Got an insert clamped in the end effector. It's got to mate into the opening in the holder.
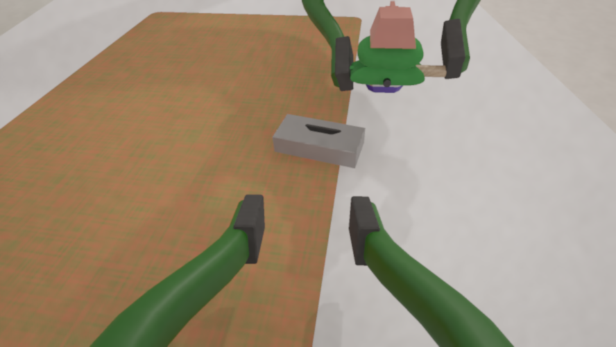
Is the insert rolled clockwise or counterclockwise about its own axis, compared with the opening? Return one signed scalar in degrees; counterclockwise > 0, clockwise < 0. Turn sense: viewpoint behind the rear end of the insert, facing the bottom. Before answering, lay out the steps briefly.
Across its bottom, its midline runs from (368,91) to (399,92)
Matched to the opening, that would run from (368,89) to (399,93)
So it's rolled about 13° counterclockwise
So: 13
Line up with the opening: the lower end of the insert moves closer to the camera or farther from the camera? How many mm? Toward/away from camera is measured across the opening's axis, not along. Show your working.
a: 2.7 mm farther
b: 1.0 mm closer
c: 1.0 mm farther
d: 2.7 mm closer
Bottom at (383,91), opening at (322,129)
Gap along the axis ≈ 28.9 mm
Pushed straight in, it lands at (377,135)
Its miss has a component of 2.9 px closer to the camera
Scale that way ≈ 1.08 px/mm
Offset = 2.9 / 1.08 = 2.7 mm
So: a
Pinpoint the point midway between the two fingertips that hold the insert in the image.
(397,76)
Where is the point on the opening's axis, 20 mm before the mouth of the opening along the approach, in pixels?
(321,100)
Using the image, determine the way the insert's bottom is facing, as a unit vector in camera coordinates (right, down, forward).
[0.03, 0.69, 0.72]
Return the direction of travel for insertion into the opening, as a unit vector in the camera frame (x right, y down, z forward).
[0.04, 0.69, 0.72]
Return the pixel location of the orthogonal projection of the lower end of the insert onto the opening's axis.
(321,86)
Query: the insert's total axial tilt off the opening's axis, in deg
0°
